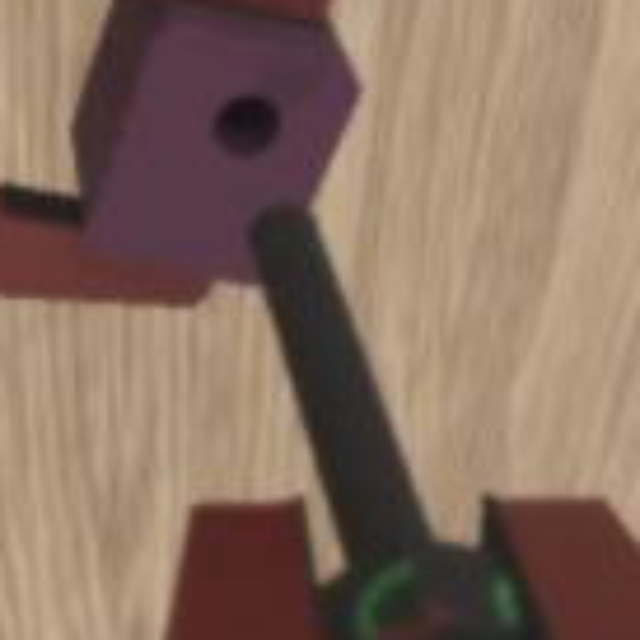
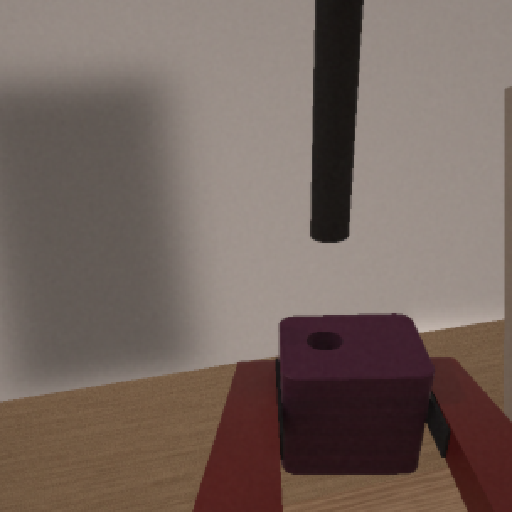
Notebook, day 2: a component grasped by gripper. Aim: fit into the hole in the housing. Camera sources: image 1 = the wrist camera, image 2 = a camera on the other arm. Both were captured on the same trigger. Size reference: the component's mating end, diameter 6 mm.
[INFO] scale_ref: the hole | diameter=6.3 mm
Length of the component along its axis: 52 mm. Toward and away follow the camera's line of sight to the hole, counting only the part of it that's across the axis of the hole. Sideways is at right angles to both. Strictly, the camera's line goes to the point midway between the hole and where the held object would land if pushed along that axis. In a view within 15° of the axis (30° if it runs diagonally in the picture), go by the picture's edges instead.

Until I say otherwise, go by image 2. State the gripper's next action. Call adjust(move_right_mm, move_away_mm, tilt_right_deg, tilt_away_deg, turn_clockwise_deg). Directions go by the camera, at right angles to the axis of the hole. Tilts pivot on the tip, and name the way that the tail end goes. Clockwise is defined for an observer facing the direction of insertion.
adjust(0.1, 0.1, 0, 0, 0)
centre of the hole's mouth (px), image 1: [247, 127]
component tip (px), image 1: [282, 234]
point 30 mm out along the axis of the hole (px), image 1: [307, 307]
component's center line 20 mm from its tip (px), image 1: [329, 374]
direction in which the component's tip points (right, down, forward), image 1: [-0.07, -0.66, 0.75]
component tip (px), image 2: [329, 235]
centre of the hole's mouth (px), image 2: [324, 340]
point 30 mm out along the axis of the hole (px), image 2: [333, 163]
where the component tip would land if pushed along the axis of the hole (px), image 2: [324, 340]
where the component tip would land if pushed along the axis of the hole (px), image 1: [246, 126]
